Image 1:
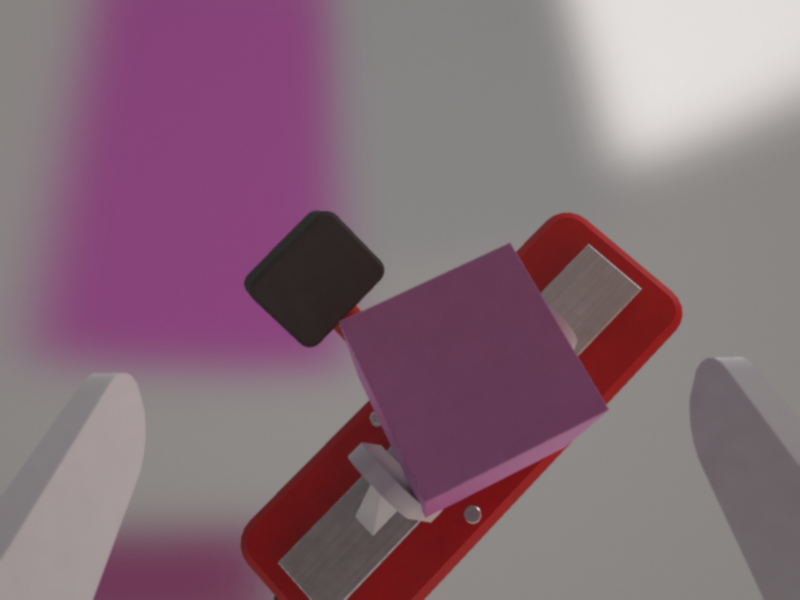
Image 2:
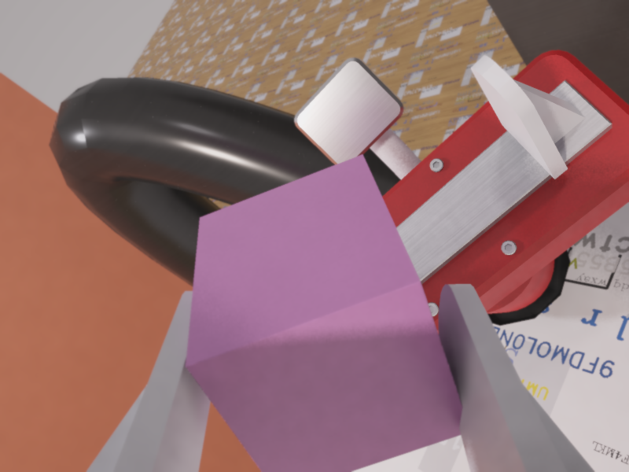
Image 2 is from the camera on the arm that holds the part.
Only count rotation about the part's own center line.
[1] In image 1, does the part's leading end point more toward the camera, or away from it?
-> Toward

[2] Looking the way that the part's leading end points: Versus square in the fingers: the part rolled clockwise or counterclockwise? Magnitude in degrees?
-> 18.8° counterclockwise

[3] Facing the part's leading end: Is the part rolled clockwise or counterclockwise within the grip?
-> Clockwise

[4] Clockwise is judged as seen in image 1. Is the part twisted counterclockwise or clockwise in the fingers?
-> Clockwise
